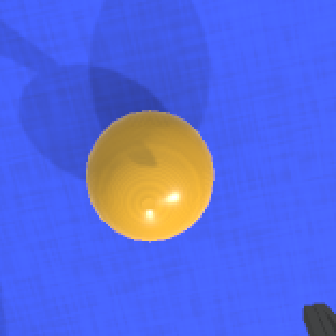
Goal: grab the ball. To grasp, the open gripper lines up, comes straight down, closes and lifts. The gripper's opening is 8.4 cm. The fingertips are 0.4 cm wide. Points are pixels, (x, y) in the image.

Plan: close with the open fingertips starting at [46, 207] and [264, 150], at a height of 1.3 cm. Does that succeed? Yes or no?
Yes
